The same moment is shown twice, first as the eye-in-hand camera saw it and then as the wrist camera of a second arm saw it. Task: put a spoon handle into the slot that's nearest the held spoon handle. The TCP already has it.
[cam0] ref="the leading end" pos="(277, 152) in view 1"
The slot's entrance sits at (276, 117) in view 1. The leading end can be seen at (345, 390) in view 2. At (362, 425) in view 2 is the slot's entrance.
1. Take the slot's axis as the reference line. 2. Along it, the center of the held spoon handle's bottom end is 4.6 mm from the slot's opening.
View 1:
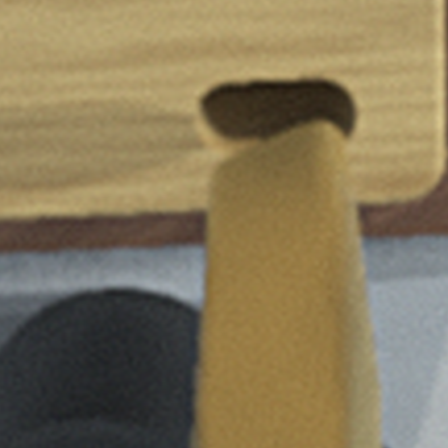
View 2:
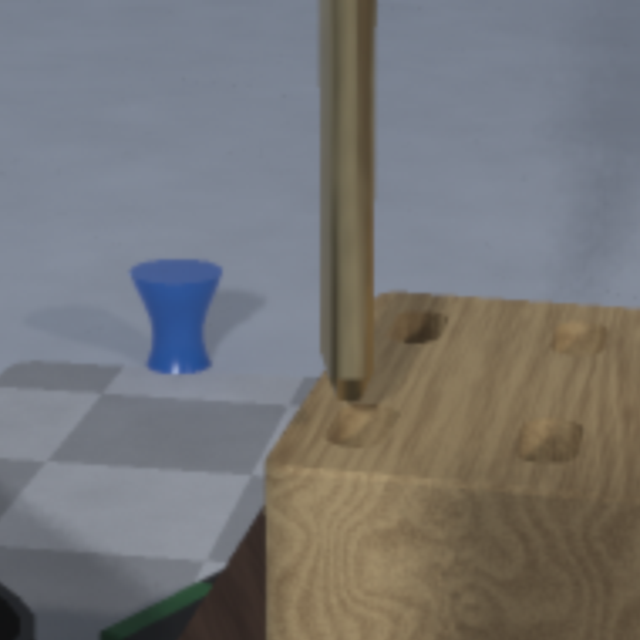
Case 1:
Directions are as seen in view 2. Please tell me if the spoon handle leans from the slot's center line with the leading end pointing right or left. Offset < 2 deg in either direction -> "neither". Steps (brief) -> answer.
Leading end at (345, 390)
30 mm back along its center line: (346, 160)
If it were straight, that would be at (348, 159)
The difference has a component of 1.9 px left
At about 8.12 px/mm, that's 1.9 / 8.12 = 0.2 mm
Its back end leans asin(0.2 / 30) = 0° that way
Final answer: neither

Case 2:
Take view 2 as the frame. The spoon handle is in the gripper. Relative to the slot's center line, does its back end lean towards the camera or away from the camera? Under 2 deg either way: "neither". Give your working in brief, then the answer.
If it were straight, the spoon handle would be seen about 71° from end-on
It's seen about 70° from end-on
Its back end leans 71 - 70 = 1° towards the camera, so its leading end points away from the camera
Final answer: neither

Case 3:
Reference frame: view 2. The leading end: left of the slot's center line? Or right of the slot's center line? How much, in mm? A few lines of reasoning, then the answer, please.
Leading end at (345, 390), slot at (362, 425)
Gap along the axis ≈ 4.6 mm
Pushed straight in, it lands at (345, 423)
Its miss has a component of 16.8 px left
Scale that way ≈ 7.64 px/mm
Offset = 16.8 / 7.64 = 2.2 mm
Final answer: 2.2 mm left

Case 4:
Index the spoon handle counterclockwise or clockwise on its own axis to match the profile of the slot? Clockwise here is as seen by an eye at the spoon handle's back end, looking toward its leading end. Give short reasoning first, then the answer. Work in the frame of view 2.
Across its leading end, its midline runs from (333, 391) to (358, 389)
Matched to the slot, that would run from (333, 389) to (358, 391)
So it's rolled about 21° counterclockwise
Final answer: clockwise

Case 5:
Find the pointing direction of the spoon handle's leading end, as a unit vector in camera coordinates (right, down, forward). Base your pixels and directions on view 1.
[-0.03, -0.40, 0.92]

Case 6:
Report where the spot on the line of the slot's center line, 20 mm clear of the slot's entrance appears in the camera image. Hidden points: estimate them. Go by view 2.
(364, 276)

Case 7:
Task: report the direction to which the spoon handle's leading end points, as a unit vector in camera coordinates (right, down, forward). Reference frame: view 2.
[-0.01, 0.90, 0.43]

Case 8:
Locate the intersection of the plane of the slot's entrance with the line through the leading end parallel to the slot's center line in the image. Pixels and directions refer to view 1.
(277, 138)

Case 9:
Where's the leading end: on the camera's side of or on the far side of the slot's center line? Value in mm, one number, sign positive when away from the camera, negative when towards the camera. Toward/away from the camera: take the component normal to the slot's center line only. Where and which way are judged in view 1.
2.2

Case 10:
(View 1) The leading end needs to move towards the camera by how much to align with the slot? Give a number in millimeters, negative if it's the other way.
2.2

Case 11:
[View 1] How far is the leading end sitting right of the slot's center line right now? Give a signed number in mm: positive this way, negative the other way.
0.2
